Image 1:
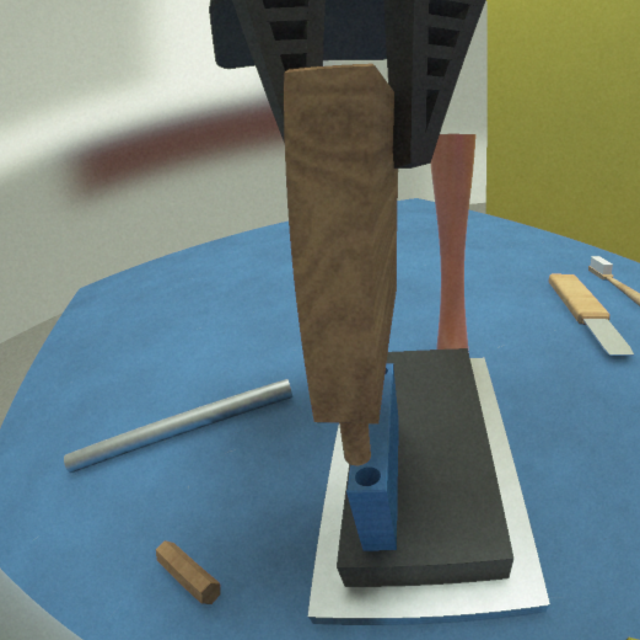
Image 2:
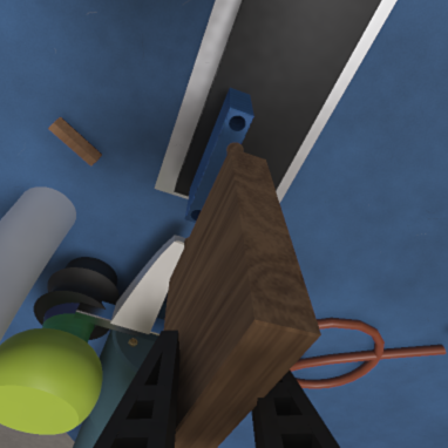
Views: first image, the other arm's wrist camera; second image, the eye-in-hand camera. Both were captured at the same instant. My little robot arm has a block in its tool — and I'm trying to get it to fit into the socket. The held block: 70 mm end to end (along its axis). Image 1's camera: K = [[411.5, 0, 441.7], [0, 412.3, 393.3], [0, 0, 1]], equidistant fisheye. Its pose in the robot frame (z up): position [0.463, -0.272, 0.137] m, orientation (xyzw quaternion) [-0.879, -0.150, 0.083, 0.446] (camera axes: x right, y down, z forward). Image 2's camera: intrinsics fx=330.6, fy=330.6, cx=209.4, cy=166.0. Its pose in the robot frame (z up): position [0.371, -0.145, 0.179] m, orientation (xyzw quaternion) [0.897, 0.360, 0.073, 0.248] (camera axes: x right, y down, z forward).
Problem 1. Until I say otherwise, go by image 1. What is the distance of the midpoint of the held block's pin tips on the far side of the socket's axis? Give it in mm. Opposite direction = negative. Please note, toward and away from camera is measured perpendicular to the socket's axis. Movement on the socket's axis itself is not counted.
-4.8
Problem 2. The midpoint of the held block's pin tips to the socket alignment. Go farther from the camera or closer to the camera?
farther
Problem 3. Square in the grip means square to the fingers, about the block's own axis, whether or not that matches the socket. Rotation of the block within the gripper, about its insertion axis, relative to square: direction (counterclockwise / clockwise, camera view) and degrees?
clockwise, 21.7°
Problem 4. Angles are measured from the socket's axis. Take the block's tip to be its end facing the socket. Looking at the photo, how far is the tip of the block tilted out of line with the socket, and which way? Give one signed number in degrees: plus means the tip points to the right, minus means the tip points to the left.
-3.7°
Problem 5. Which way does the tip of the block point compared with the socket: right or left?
Left
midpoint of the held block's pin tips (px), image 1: (368, 393)
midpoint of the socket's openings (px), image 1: (373, 415)
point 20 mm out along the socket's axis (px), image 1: (365, 353)
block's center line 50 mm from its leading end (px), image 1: (361, 187)
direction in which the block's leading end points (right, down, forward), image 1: [-0.05, 0.81, 0.59]
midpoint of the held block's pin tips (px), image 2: (211, 198)
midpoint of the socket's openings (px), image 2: (216, 173)
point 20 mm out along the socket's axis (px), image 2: (214, 203)
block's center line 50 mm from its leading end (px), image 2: (214, 320)
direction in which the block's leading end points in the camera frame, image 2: [-0.01, -0.52, 0.86]
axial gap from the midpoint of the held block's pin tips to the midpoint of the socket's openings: 11.0 mm
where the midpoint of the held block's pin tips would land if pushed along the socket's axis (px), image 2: (212, 183)
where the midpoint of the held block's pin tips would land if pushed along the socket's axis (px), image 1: (373, 427)
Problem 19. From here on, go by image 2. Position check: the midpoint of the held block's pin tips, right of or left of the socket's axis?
left
